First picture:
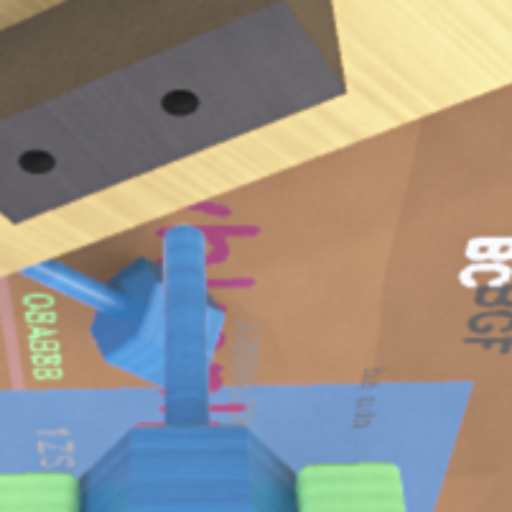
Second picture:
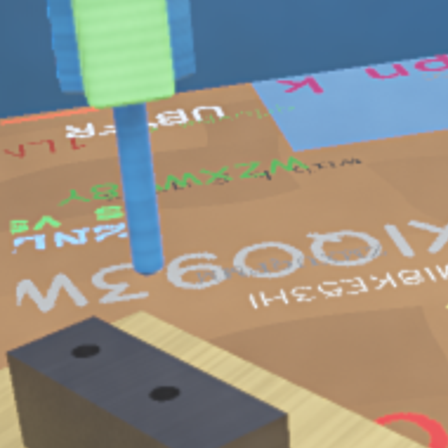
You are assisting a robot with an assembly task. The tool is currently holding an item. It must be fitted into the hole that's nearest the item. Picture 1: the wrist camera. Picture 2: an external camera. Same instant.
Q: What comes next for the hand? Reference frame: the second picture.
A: It's lined up and straight, so slide it straight in.
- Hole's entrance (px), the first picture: [180, 102]
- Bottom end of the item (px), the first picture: [183, 232]
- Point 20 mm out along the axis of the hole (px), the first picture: [183, 239]
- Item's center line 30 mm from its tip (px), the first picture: [188, 506]
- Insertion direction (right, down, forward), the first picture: [-0.03, -0.67, 0.74]
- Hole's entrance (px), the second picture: [164, 393]
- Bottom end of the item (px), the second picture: [149, 271]
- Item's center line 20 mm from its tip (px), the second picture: [131, 126]
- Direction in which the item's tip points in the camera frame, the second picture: [0.10, 0.83, 0.55]
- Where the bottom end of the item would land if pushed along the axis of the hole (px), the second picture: [164, 394]
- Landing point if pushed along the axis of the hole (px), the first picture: [181, 103]
